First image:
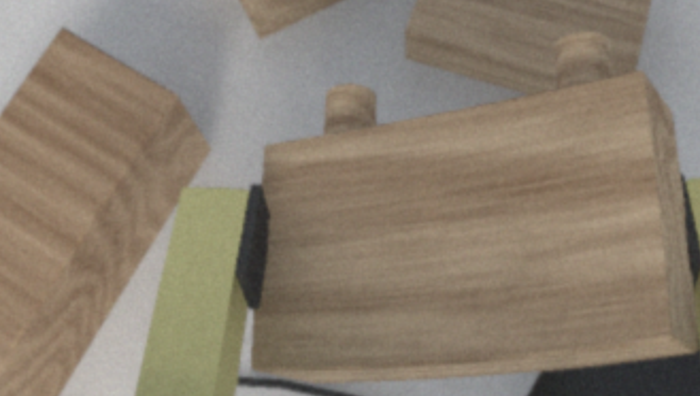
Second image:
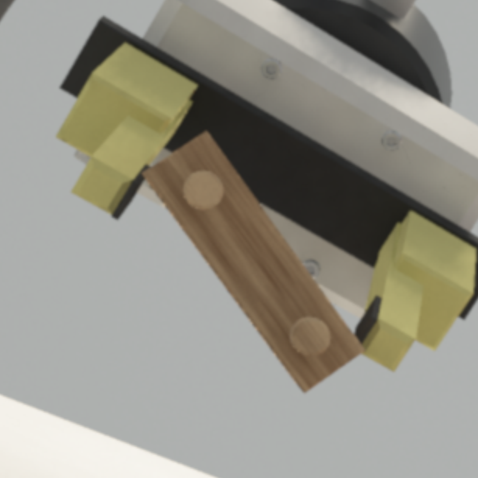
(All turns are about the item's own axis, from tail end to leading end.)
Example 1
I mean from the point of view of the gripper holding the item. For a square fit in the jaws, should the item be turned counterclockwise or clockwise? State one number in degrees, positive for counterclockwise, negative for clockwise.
-25

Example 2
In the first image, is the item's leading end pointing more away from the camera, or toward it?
away

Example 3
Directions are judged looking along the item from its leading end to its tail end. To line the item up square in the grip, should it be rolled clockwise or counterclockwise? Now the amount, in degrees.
counterclockwise, 25 degrees

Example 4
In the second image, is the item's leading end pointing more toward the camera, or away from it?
toward
